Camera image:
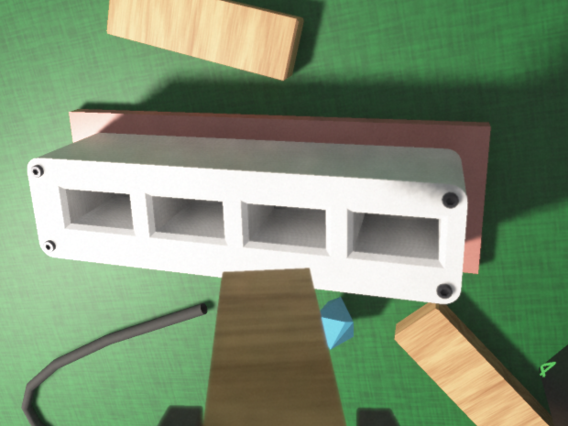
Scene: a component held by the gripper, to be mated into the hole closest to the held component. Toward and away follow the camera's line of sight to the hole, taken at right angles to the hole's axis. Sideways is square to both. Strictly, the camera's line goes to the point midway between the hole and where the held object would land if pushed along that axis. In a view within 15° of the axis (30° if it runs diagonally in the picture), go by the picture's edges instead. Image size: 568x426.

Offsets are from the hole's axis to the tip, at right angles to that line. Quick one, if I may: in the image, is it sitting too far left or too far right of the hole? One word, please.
right
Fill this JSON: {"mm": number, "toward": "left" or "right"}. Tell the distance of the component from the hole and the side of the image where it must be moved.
{"mm": 5, "toward": "left"}
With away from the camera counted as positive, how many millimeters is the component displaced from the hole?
-3 mm
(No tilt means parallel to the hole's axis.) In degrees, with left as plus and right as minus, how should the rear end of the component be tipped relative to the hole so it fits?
+15°
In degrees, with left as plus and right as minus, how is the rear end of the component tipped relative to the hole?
-15°
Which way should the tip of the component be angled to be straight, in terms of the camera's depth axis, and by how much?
Toward the camera, 12°
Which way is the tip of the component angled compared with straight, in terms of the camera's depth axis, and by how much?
Away from the camera, 12°
